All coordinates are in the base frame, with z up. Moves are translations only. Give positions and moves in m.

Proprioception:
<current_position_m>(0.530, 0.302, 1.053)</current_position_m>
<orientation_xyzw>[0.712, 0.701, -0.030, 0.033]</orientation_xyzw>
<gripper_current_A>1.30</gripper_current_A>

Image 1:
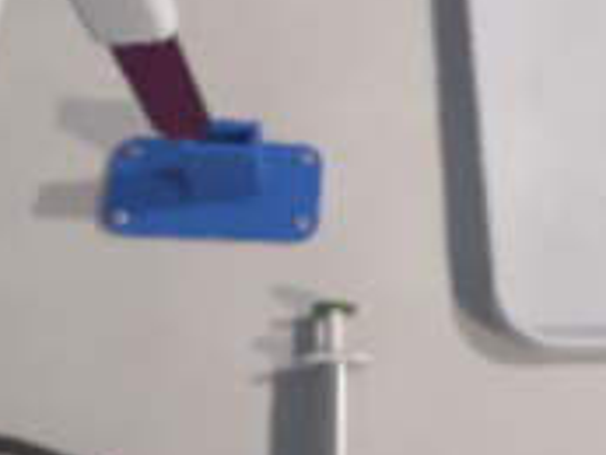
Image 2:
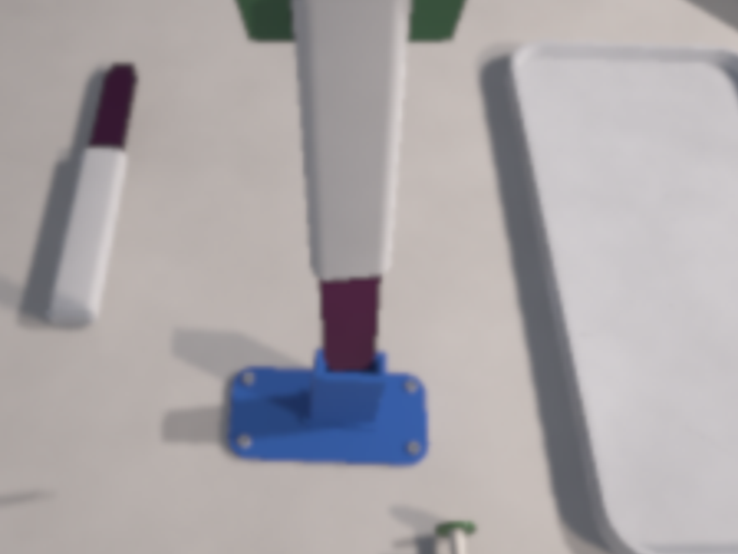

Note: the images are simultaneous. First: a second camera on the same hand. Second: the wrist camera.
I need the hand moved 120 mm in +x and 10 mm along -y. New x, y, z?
(0.650, 0.292, 1.053)
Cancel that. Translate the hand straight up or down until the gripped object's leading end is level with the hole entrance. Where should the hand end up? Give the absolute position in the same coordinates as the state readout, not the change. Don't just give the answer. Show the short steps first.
Now at (0.530, 0.302, 1.053)
Move by (0.000, 0.000, -0.029)
x: 0.530 + 0.000 = 0.530
y: 0.302 + 0.000 = 0.302
z: 1.053 - 0.029 = 1.024
Answer: (0.530, 0.302, 1.024)
